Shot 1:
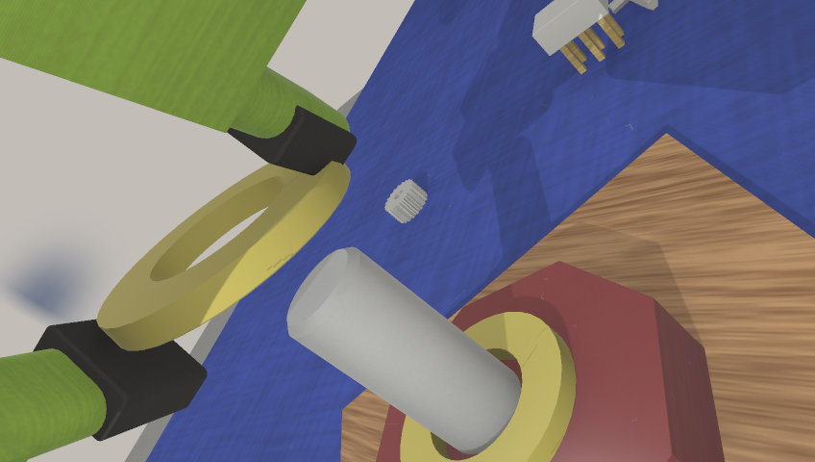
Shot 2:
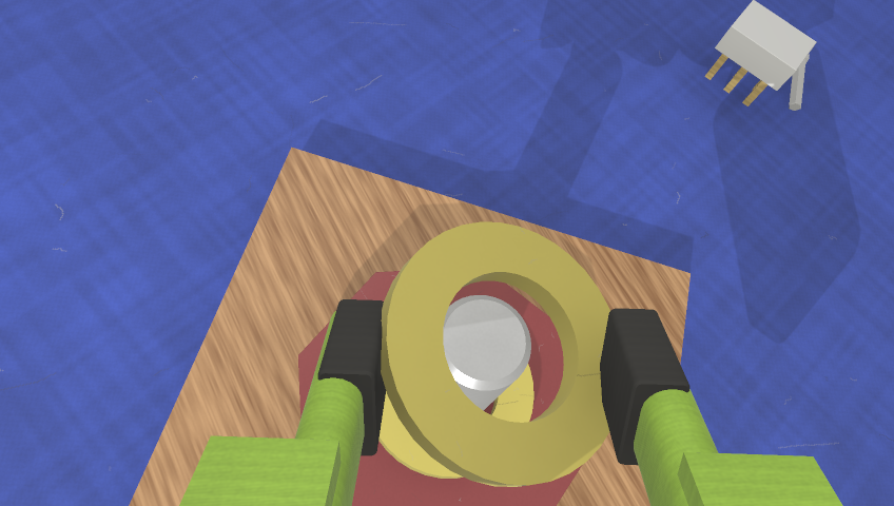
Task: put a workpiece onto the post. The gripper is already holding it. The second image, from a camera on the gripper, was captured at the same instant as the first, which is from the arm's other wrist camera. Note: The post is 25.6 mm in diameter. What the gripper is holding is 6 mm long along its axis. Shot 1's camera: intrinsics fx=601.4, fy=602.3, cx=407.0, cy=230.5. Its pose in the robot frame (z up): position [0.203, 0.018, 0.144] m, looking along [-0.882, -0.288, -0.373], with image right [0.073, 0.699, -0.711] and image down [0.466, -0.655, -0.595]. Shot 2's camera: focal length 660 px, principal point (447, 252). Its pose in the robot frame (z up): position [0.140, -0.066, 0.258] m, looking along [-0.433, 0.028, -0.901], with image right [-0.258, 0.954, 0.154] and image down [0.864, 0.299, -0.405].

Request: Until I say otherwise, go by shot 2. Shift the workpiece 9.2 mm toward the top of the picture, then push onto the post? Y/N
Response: No. Tilt the workpiece's back end 15° to the left, pivoting on its leading end. Then make that move, and guide it straight on.
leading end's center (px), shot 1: (236, 247)
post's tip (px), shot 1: (316, 286)
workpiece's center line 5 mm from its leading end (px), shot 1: (221, 229)
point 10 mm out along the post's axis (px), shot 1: (283, 261)
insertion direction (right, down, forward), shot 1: [0.71, 0.60, 0.37]
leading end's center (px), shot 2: (500, 350)
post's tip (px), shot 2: (484, 339)
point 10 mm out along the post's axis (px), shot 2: (493, 327)
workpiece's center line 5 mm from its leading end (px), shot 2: (511, 345)
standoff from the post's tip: 21.9 mm
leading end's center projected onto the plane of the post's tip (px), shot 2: (480, 374)
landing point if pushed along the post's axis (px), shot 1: (317, 306)
